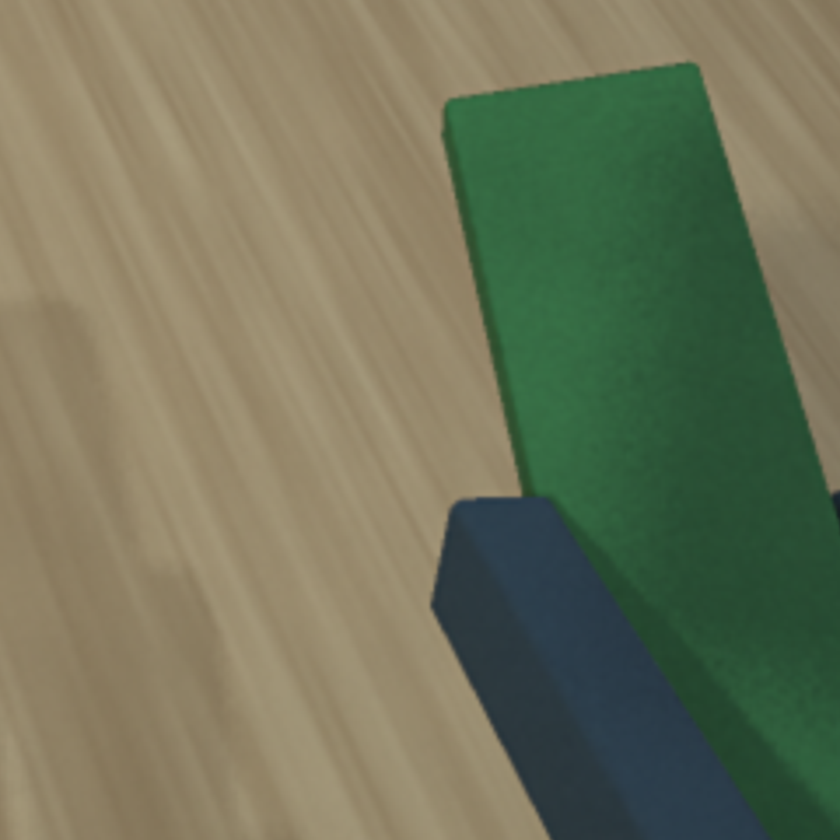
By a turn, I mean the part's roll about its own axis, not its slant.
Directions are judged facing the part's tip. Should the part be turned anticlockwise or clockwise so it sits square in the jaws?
anticlockwise
